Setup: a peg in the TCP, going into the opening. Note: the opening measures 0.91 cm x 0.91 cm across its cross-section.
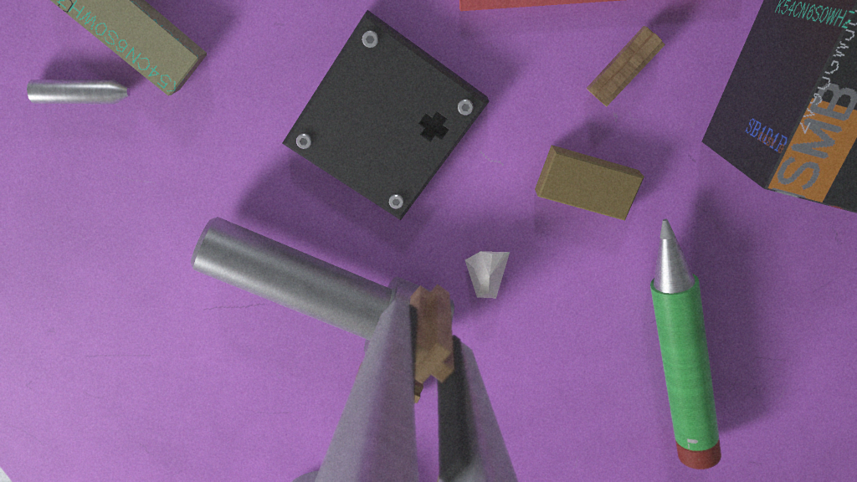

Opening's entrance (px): (434, 126)
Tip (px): (430, 301)
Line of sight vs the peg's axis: 26 degrees
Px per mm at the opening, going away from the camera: 3.0
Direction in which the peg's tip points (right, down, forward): [0.01, -0.35, 0.94]
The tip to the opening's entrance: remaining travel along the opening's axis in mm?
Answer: Can't tell exactly when looking along the axis: roughly 80 to 104 mm. A side view would help.
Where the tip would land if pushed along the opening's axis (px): (430, 171)
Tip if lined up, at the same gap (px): (436, 237)
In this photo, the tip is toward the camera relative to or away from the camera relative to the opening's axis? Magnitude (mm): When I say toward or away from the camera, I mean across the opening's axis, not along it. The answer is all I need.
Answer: Away, 15.0 mm
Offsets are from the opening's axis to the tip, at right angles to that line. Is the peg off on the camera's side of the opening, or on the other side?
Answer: the other side
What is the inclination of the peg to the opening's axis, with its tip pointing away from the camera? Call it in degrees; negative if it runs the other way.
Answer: 4
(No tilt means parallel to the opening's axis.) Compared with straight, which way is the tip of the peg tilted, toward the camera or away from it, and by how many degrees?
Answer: Away from the camera, 4°
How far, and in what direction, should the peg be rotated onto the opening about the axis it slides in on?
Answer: 4 degrees counterclockwise
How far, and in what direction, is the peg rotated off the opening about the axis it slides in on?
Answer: 4 degrees clockwise
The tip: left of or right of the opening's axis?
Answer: Left
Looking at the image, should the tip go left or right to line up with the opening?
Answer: Right
